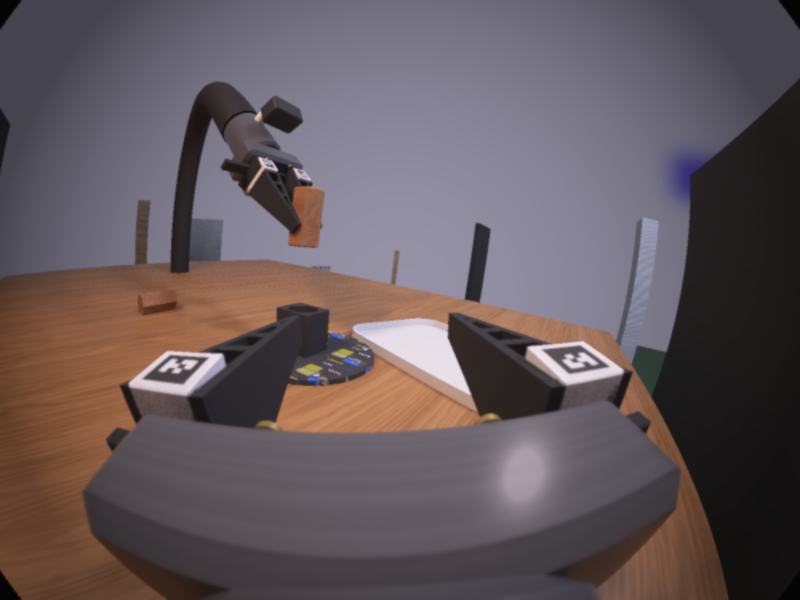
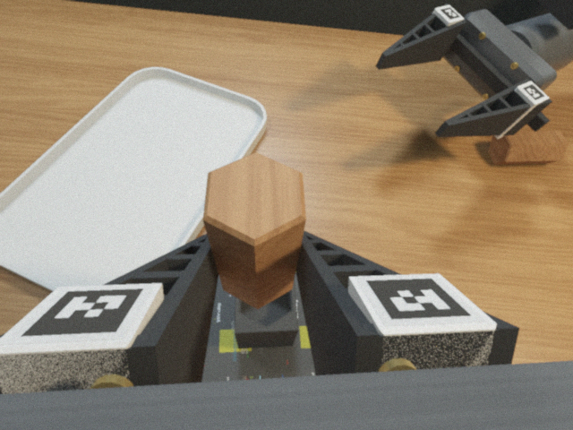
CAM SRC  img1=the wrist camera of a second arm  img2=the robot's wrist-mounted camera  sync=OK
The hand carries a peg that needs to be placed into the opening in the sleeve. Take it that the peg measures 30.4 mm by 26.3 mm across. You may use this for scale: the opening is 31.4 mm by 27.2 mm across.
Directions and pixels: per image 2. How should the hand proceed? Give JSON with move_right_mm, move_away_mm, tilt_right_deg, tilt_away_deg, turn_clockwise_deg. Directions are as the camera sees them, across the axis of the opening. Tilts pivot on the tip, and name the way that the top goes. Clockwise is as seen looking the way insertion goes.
{"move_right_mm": 3.6, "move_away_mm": 9.1, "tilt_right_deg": 0, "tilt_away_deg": 0, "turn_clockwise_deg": -1}
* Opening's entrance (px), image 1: [303, 308]
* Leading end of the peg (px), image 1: [303, 246]
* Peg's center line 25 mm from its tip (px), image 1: [306, 220]
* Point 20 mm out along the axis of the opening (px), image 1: [304, 287]
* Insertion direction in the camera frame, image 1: [-0.12, 0.97, 0.19]
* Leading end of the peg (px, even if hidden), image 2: [258, 272]
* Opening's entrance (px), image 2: [265, 296]
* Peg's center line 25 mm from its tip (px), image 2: [257, 243]
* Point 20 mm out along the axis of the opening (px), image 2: [266, 283]
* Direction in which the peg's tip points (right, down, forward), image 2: [-0.06, 0.52, 0.85]
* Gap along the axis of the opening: 56.9 mm
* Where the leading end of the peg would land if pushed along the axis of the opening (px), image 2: [258, 313]
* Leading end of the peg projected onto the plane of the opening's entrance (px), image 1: [299, 305]
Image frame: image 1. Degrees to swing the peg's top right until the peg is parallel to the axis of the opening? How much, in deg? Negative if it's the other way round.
0
